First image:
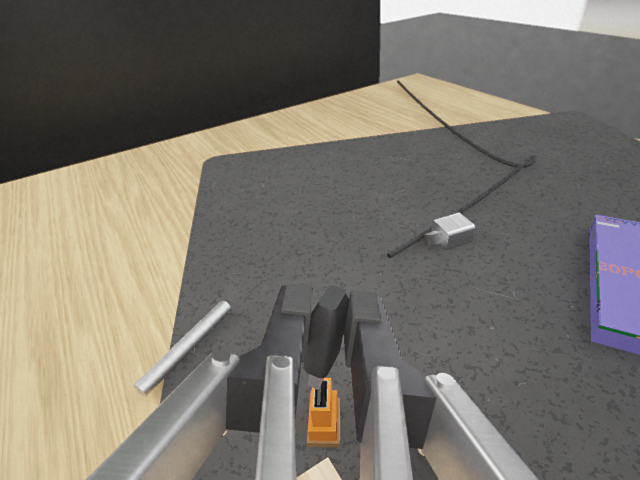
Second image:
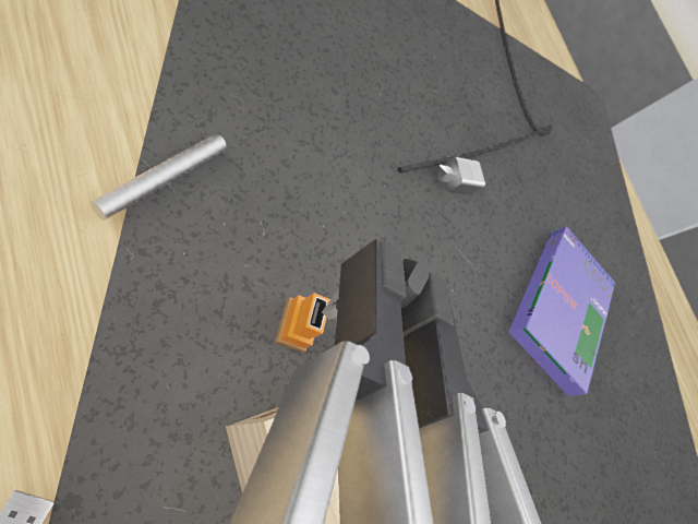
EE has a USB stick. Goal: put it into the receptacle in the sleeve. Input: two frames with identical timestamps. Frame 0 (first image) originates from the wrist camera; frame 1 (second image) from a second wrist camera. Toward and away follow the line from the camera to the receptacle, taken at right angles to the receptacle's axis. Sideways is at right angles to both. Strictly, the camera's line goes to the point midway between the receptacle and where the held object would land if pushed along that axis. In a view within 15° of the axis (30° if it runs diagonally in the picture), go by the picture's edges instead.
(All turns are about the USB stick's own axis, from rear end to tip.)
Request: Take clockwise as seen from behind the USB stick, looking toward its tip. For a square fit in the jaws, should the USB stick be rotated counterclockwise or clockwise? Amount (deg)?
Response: Counterclockwise, 22°

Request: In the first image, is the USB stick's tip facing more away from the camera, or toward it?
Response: Away

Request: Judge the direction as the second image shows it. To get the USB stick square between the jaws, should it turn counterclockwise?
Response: Yes

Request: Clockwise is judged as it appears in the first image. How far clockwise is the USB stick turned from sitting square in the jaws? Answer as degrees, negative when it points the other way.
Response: 22

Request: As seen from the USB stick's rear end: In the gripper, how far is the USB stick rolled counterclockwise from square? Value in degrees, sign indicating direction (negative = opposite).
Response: -22
